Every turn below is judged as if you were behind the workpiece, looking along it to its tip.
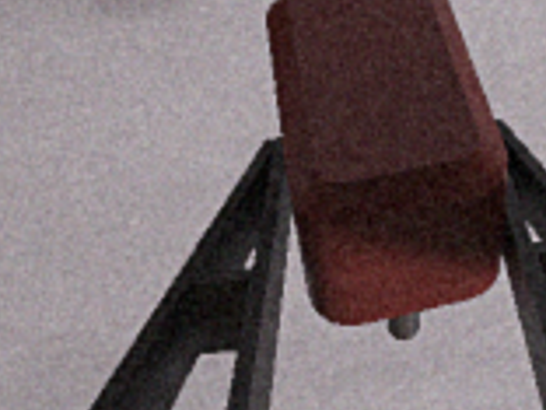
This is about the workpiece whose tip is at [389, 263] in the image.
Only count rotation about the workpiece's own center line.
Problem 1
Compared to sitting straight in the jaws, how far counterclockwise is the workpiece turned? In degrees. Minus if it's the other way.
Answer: 8
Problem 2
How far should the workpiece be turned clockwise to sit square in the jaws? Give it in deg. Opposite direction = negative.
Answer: 8
